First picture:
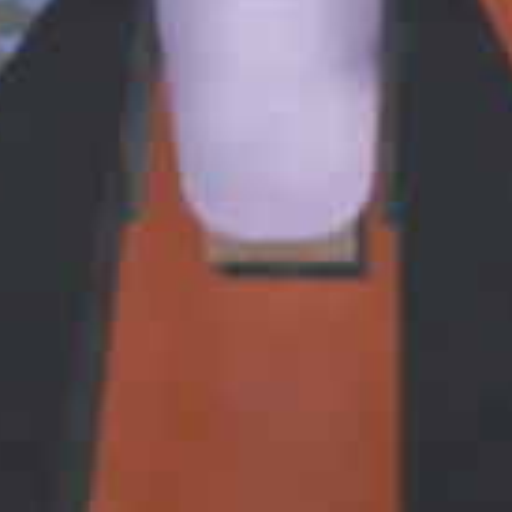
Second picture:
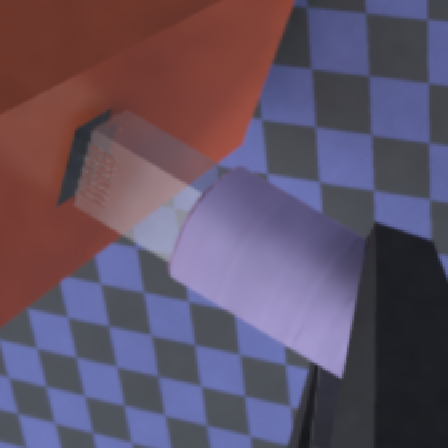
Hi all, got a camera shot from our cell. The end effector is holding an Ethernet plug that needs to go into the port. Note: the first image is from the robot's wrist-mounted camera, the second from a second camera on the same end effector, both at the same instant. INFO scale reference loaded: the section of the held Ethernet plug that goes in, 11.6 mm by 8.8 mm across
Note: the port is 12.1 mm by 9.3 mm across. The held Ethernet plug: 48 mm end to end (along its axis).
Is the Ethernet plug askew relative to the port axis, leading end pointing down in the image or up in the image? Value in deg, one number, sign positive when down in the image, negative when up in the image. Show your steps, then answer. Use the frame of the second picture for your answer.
Leading end at (98, 156)
30 mm back along its center line: (311, 283)
If it were straight, that would be at (308, 286)
The difference has a component of 4.2 px up in the image
At about 8.45 px/mm, that's 4.2 / 8.45 = 0.5 mm
Its rear end leans asin(0.5 / 30) = 1° that way, so its leading end points down in the image
So: 1

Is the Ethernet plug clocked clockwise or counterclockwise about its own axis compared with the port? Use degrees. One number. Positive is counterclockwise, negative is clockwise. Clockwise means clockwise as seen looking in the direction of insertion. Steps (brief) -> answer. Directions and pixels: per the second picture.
Across its leading end, its midline runs from (88, 193) to (108, 118)
Matched to the port, that would run from (88, 192) to (108, 118)
So it's rolled about 1° clockwise
So: -1

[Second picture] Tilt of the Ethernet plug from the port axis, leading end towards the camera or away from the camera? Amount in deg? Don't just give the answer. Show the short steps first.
Leading end at (98, 156)
30 mm back along its center line: (311, 283)
If it were straight, that would be at (308, 286)
The difference has a component of 0.6 px away from the camera
At about 1.33 px/mm, that's 0.6 / 1.33 = 0.5 mm
Its rear end leans asin(0.5 / 30) = 1° that way, so its leading end points towards the camera
So: 1 deg towards
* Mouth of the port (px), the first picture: (292, 236)
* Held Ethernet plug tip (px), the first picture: (282, 223)
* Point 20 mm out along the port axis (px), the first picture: (289, 142)
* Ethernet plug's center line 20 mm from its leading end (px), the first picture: (277, 120)
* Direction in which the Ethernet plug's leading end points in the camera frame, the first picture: [-0.04, 0.51, 0.86]
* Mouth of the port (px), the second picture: (84, 157)
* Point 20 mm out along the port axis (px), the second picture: (223, 243)
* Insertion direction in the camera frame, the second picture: [-0.85, -0.52, 0.06]
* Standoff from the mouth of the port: 1.4 mm
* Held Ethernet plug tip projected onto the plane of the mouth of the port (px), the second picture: (88, 150)
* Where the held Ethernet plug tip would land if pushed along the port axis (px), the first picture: (282, 228)
